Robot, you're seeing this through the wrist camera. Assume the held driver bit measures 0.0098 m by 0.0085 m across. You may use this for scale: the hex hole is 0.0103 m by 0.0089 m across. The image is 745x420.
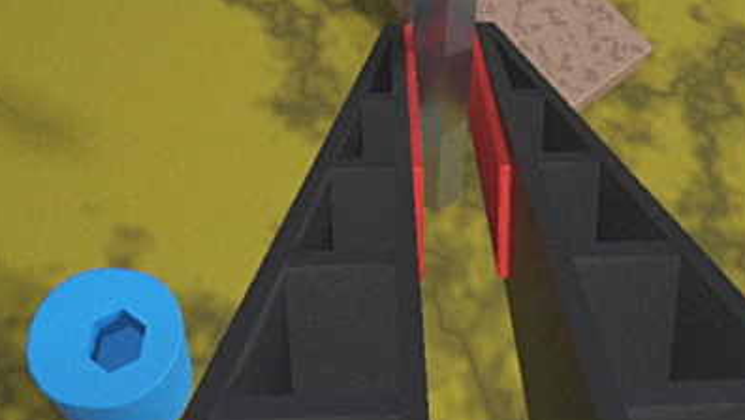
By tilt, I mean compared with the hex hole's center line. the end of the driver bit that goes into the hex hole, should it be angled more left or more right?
left
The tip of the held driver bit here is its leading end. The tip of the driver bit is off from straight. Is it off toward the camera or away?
toward
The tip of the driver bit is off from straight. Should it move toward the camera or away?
away
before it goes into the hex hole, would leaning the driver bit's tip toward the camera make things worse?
yes
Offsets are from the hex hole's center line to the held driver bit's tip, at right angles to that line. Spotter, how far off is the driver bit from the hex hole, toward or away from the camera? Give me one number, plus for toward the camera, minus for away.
-26.6 mm
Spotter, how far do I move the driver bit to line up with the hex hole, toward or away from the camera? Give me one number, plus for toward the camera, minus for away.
+26.6 mm
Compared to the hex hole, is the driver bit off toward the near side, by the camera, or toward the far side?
Toward the far side, 26.6 mm.
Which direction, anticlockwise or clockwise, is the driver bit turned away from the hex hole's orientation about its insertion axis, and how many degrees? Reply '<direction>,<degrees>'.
anticlockwise,3
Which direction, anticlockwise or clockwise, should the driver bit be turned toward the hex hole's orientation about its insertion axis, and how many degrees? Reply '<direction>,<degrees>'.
clockwise,3
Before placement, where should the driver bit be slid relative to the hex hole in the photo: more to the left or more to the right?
It should be slid more to the left.
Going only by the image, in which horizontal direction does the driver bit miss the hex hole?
Rightward
